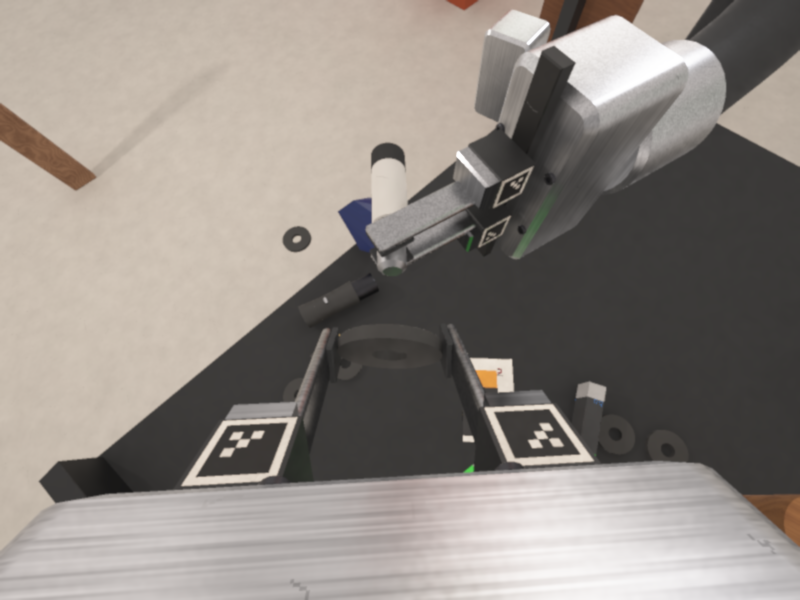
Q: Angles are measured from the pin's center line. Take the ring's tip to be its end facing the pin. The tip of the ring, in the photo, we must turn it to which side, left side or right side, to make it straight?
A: left

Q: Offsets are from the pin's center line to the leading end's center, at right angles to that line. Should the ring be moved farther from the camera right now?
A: Yes

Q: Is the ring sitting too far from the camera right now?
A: No

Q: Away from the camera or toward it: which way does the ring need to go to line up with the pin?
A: away

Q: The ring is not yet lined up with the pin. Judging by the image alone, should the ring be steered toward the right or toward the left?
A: Toward the right

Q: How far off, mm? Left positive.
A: 1.7 mm

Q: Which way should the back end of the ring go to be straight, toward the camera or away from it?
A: Away from the camera, by 3°.

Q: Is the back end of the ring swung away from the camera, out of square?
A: No
